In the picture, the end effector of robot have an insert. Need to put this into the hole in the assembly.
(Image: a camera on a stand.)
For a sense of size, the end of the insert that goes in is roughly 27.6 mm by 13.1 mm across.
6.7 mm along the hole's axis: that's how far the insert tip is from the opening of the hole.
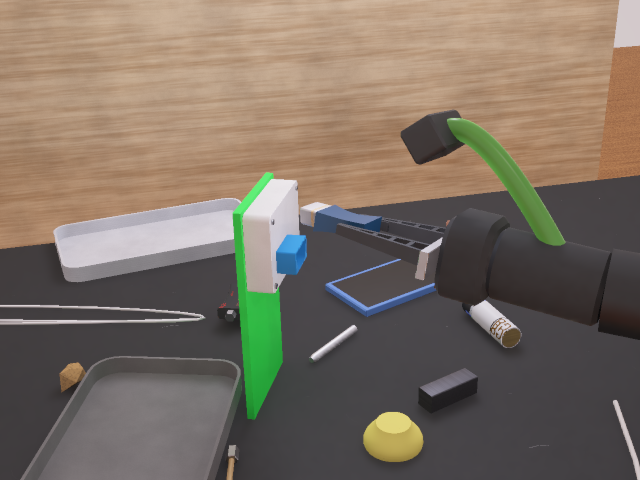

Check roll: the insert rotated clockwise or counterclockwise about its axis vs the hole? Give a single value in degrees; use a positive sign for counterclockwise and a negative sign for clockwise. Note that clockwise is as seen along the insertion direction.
-11
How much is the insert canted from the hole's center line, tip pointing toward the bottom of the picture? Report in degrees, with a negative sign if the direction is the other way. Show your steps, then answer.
Tip at [307, 213]
50 mm back along its center line: [370, 229]
If it were straight, that would be at [376, 217]
The difference has a component of 12.6 px toward the bottom of the picture
At about 1.43 px/mm, that's 12.6 / 1.43 = 8.8 mm
Its back end leans asin(8.8 / 50) = 10° that way, so its tip points toward the top of the picture
So: -10
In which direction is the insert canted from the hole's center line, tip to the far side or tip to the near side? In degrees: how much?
far side, 10°
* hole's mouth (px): [301, 255]
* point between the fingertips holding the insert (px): [348, 223]
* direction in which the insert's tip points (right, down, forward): [-0.89, -0.24, 0.38]
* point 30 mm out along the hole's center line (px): [340, 258]
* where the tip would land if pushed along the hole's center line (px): [298, 212]
